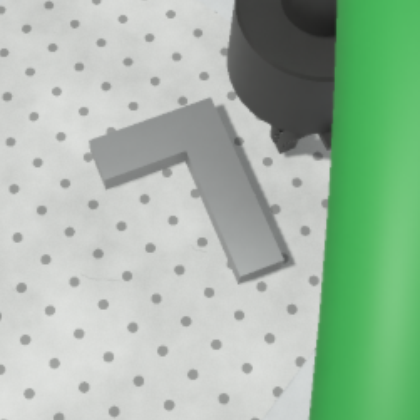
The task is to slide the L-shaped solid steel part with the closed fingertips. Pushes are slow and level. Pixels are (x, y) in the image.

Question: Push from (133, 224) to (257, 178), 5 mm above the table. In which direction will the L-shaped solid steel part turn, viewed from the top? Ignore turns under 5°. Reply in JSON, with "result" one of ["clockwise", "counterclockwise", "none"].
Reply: {"result": "counterclockwise"}
